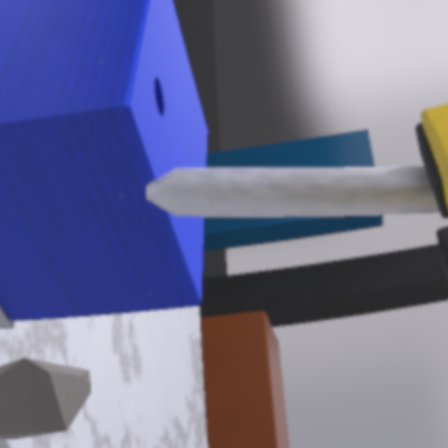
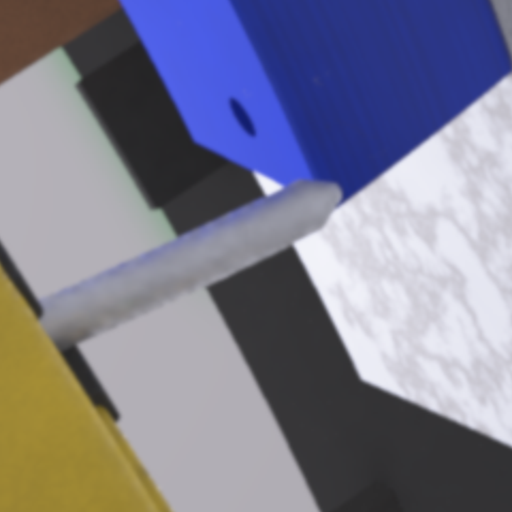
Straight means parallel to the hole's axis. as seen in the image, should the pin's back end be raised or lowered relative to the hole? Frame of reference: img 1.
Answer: it should be raised.
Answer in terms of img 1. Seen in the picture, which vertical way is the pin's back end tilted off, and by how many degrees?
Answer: Down, 8°
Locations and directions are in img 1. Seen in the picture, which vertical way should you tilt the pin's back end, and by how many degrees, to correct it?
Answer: Up, 8°
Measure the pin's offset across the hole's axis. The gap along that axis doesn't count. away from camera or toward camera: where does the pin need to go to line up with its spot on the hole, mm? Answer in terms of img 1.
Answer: away from camera, 32.7 mm
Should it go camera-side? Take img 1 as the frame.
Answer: No.
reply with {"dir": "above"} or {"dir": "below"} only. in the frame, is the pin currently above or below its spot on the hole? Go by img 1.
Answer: {"dir": "below"}
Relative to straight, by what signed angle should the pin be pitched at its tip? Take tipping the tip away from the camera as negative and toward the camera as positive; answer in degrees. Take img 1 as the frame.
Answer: -5°
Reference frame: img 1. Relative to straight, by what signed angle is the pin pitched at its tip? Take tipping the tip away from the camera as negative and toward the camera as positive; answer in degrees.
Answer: +5°
